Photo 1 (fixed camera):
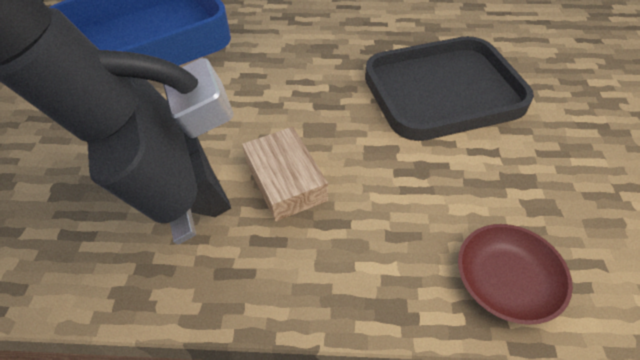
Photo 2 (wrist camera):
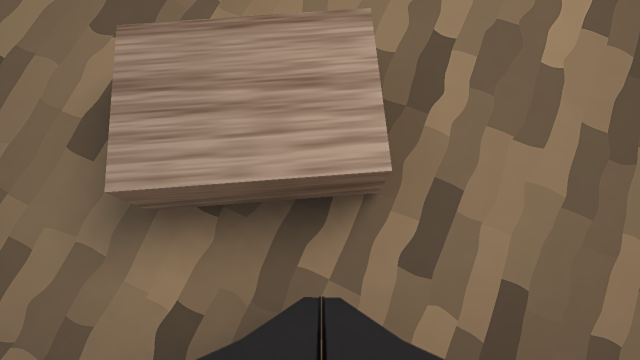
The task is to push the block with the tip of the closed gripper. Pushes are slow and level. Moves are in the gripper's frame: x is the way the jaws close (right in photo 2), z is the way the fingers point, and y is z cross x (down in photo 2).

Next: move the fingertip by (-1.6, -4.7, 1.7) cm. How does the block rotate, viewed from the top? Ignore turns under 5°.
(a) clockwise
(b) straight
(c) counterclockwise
b
